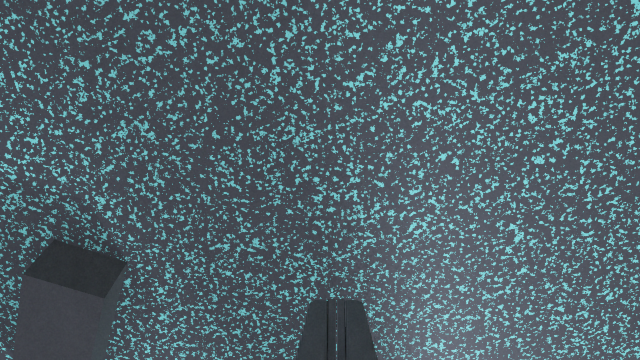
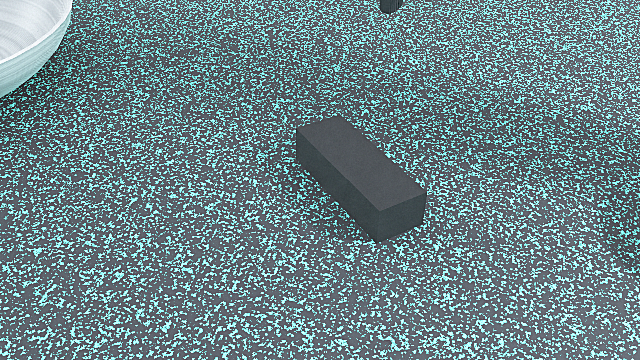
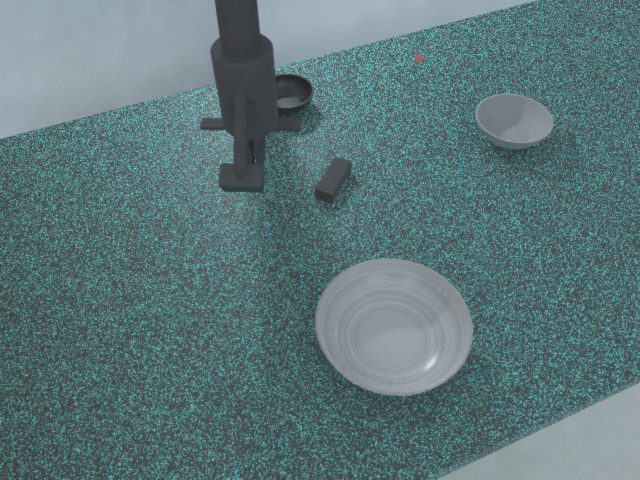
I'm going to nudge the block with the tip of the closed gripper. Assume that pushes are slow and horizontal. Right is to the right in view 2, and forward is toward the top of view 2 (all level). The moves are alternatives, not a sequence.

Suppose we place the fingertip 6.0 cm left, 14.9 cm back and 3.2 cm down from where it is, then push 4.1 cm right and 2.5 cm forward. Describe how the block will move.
It slides, and turns counterclockwise by about 25° (seen from above).

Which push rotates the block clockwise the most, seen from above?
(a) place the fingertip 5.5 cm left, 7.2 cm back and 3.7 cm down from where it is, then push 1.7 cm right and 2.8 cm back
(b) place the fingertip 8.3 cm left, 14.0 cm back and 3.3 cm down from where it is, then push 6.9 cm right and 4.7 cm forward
(b)

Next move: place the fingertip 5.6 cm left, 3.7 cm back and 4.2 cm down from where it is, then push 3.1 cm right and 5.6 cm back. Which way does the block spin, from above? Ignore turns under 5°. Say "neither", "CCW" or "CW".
CW

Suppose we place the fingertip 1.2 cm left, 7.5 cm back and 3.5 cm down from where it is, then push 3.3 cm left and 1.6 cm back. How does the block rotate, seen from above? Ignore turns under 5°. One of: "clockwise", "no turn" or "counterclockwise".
counterclockwise
